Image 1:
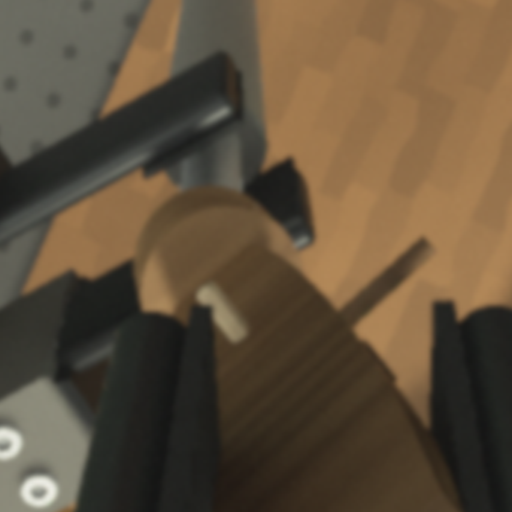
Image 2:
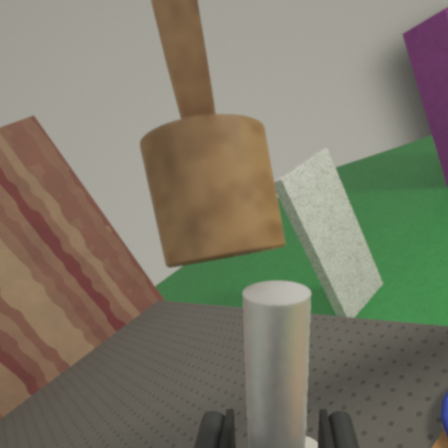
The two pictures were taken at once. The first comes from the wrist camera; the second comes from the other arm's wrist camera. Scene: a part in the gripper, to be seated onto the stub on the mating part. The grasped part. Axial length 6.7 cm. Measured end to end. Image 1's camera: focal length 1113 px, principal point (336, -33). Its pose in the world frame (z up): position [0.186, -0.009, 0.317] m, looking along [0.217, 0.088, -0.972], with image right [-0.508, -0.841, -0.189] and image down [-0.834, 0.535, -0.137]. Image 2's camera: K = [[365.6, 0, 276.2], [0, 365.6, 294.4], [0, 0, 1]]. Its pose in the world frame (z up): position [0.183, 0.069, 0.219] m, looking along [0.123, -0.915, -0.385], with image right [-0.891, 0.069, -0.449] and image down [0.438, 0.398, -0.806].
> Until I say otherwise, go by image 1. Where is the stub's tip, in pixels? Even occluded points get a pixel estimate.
(206, 305)

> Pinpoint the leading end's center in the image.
(207, 257)

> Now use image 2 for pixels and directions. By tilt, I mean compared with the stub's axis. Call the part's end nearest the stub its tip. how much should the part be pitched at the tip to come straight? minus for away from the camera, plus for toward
-16°

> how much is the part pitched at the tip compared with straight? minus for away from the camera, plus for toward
+16°

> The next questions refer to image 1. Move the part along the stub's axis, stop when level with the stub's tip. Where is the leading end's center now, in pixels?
(207, 243)

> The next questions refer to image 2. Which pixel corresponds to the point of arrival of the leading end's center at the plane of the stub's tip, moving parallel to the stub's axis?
(228, 281)

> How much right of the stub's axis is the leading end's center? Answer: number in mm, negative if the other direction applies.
-5.7

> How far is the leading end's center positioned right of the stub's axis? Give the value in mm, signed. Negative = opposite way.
-5.7

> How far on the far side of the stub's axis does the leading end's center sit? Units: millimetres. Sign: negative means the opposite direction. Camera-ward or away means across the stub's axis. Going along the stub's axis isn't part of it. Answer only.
4.1

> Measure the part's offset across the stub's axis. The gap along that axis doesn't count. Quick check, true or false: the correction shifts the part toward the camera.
True

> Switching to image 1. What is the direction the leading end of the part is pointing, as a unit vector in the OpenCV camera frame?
[-0.22, 0.05, 0.97]

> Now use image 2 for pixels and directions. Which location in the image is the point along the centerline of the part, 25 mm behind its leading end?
(183, 38)

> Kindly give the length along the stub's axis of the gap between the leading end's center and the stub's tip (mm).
3.1 mm

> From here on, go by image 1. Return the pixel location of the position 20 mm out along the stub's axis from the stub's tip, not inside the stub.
(201, 429)

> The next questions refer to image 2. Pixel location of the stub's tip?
(276, 292)

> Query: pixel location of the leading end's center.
(227, 257)

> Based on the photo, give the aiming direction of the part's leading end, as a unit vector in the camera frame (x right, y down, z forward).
[0.18, 0.98, 0.11]

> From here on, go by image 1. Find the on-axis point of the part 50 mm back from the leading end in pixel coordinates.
(306, 440)

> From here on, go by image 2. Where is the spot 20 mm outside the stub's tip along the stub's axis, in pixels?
(276, 93)
